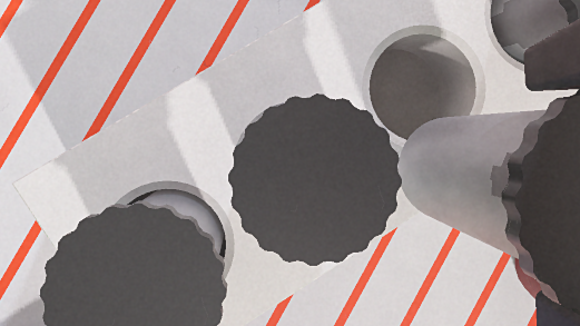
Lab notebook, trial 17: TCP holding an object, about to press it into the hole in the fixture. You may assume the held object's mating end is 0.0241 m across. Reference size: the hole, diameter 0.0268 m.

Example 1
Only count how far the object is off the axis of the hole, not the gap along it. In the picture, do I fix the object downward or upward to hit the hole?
Fix it upward in the picture.
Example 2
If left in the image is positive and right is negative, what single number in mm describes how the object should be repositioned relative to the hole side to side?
+4 mm
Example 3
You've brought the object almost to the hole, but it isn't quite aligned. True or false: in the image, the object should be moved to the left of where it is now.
True
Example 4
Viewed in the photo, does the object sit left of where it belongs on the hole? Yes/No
No
